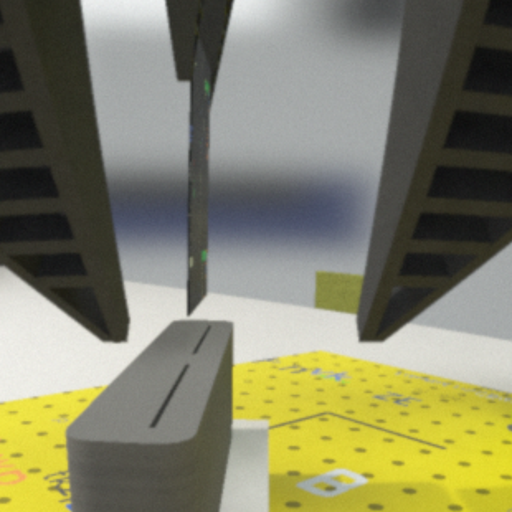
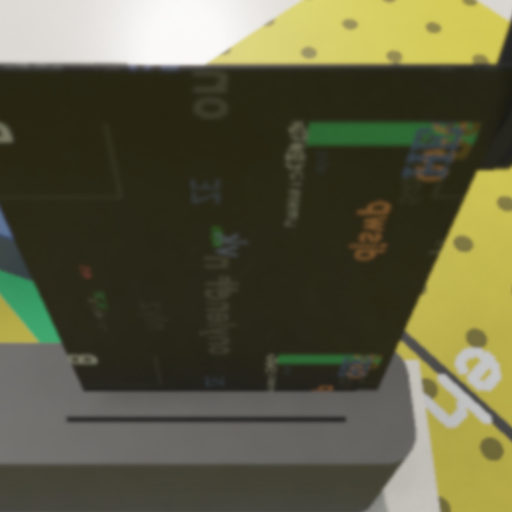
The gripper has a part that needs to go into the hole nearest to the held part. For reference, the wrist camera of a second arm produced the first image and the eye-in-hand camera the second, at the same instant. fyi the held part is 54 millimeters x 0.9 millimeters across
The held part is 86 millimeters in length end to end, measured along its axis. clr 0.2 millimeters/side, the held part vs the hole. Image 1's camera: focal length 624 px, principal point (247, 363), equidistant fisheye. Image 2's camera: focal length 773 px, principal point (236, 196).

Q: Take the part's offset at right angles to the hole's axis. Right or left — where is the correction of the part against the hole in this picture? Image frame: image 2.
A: Left

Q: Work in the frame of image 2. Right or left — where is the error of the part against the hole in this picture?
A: Right

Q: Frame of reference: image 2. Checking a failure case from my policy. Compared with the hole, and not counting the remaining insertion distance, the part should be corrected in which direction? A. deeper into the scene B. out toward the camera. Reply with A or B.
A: B
